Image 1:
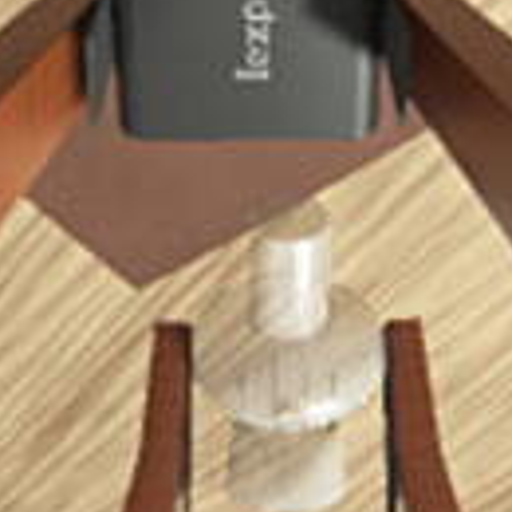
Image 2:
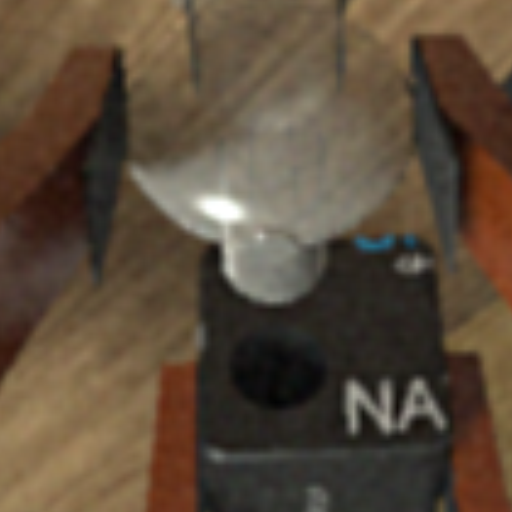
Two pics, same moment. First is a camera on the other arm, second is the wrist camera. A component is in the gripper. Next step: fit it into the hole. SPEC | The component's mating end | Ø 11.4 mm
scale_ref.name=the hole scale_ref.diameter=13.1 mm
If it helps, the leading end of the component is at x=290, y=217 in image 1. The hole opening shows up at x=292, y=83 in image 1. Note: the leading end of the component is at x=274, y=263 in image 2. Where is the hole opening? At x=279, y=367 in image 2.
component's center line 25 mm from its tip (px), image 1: x=288, y=338
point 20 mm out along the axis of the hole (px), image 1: x=290, y=199
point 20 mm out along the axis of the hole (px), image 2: x=276, y=283
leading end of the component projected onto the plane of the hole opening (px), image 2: x=278, y=364
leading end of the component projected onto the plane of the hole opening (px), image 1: x=292, y=81
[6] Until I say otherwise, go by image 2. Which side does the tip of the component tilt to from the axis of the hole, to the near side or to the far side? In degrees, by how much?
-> 0 degrees
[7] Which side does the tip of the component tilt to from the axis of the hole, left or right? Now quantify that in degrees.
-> 0 degrees
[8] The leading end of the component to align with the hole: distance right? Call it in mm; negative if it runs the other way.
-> 0.0
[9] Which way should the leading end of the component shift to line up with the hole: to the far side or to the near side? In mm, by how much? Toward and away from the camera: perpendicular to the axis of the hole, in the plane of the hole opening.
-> 0.4 mm to the near side
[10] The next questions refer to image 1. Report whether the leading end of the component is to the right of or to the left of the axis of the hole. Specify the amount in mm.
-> 0.0 mm
